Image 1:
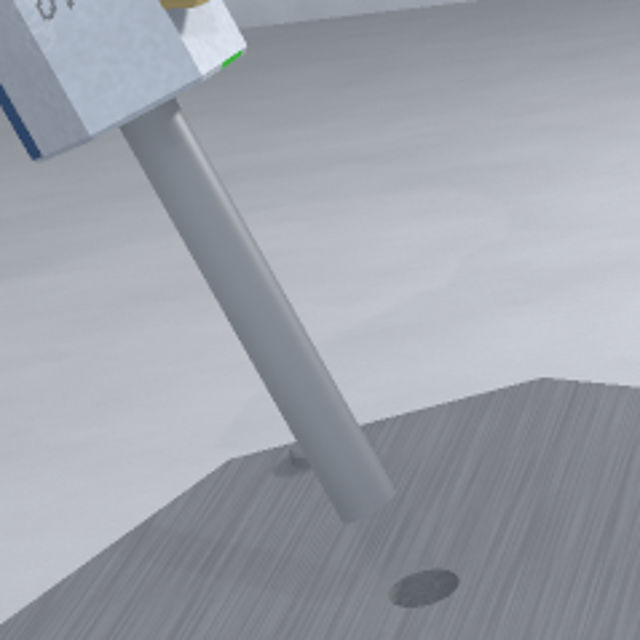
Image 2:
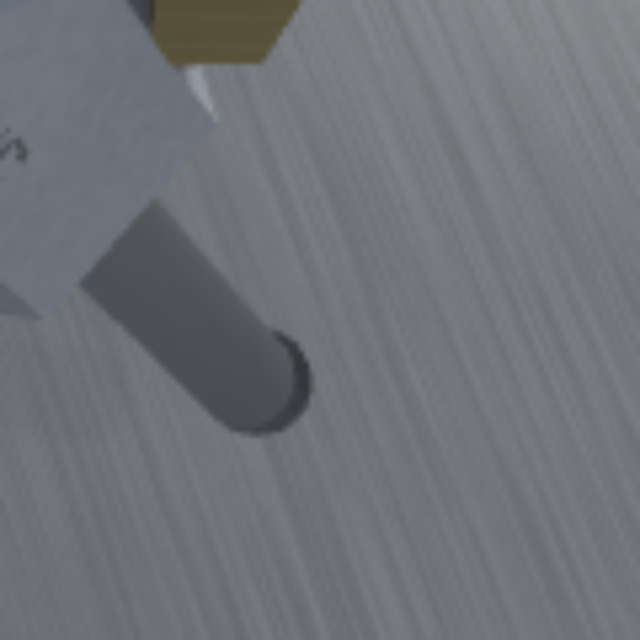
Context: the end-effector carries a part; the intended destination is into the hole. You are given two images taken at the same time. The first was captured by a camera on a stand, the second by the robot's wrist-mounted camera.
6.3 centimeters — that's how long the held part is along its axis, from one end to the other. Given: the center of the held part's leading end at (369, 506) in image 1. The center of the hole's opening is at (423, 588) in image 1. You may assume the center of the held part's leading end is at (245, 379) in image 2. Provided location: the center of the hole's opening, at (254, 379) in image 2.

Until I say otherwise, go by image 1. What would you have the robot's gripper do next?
Tilt the part's rear end 17° to the right and 11° toward the viewer, pivoting on its tip. Move the part 3.3 mm to the right and 1.8 mm away from the viewer. Then slide it straight in.
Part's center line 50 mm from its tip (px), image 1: (92, 14)
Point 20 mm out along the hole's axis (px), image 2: (291, 252)
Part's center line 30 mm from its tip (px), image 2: (68, 188)
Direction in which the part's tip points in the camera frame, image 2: [0.35, 0.43, 0.83]
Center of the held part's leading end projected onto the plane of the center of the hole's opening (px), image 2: (229, 437)
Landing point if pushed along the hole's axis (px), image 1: (389, 606)
